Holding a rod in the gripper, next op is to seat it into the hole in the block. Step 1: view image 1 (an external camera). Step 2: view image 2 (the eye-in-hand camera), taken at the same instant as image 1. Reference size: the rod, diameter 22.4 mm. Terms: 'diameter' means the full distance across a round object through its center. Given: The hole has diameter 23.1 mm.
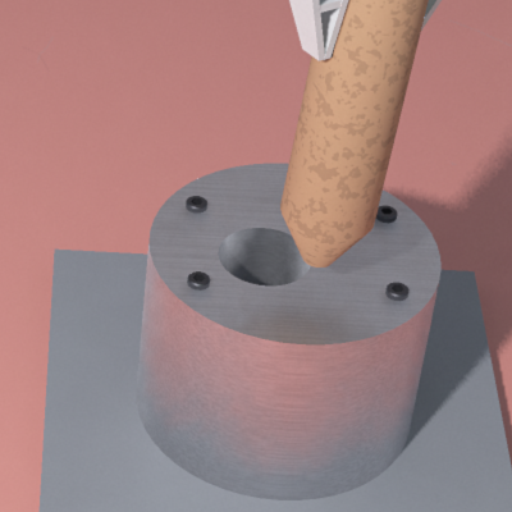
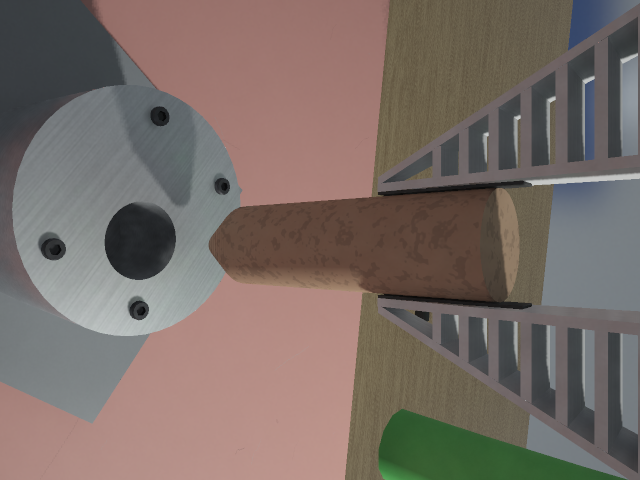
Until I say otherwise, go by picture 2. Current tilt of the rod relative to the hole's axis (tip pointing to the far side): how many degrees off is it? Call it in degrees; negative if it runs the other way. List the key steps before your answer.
If it were straight, the rod would be seen about 40° from end-on
It's seen about 39° from end-on
Its back end leans 40 - 39 = 1° to the near side, so its tip points to the far side
Final answer: +1
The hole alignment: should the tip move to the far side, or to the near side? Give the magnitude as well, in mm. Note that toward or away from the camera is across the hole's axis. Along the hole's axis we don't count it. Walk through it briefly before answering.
Picture 2: tip at (217, 245), hole at (142, 240)
Picture 1: tip at (317, 259), hole at (264, 256)
Let g be the gap along the axis, d the offset away from picture 2's camera, and s the offset downward in picture 2
s ≈ -1.9 mm
In picture 2 it looks 21.7 mm out along the axis: 0.53 g + 0.85 d + 0.01 s = 21.7
In picture 1 it looks 1.0 mm out along the axis: 0.78 g - 0.5 d - 0.37 s = 1.0
Solving: g = 12.0 mm, d = 18.1 mm
Final answer: near side, 18.1 mm
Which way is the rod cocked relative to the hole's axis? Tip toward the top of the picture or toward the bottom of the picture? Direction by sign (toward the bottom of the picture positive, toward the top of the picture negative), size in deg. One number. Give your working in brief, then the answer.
Tip at (217, 245)
50 mm back along its center line: (351, 245)
If it were straight, that would be at (351, 263)
The difference has a component of 18.0 px toward the top of the picture
At about 4.12 px/mm, that's 18.0 / 4.12 = 4.4 mm
Its back end leans asin(4.4 / 50) = 5° that way, so its tip points toward the bottom of the picture
Final answer: +5
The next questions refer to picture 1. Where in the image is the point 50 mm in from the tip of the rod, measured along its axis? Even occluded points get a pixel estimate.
(357, 81)
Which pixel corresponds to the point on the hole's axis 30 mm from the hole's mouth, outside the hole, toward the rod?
(277, 159)
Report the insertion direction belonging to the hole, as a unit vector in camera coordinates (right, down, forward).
[0.00, 0.78, 0.62]
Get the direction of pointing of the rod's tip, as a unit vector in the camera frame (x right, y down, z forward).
[-0.08, 0.81, 0.58]
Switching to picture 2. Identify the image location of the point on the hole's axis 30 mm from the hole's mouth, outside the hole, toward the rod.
(207, 250)
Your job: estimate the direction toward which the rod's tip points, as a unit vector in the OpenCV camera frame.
[-0.77, 0.00, 0.64]
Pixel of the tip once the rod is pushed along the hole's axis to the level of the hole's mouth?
(193, 241)
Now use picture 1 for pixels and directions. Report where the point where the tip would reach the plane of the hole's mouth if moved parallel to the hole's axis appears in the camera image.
(311, 297)
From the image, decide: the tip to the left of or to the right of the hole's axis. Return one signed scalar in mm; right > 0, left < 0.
+12.6
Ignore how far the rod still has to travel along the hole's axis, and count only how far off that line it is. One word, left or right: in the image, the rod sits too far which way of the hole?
right
